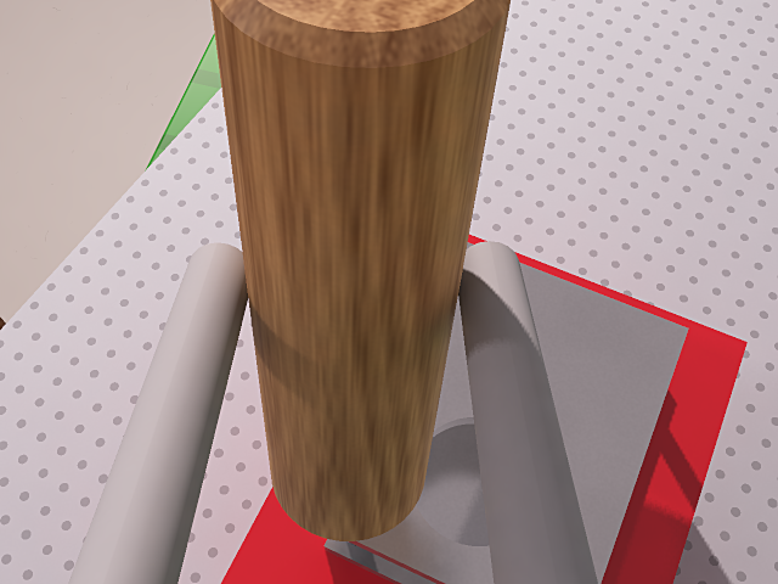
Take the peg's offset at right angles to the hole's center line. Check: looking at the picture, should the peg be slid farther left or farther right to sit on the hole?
Farther right

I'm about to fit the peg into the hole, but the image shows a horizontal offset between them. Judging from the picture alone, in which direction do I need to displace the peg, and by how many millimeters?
Right, 24.9 mm.

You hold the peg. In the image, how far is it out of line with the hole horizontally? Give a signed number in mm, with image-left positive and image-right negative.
+24.9 mm

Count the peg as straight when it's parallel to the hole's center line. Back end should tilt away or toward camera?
toward

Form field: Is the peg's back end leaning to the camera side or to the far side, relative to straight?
The back end leans 10° to the far side.

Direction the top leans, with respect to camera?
Away from the camera.

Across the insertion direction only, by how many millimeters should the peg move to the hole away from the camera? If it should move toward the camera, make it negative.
+9.4 mm

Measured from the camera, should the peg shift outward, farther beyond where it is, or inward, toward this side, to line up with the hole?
Outward

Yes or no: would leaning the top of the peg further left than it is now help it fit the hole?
yes

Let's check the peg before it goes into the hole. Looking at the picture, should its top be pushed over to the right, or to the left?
Left
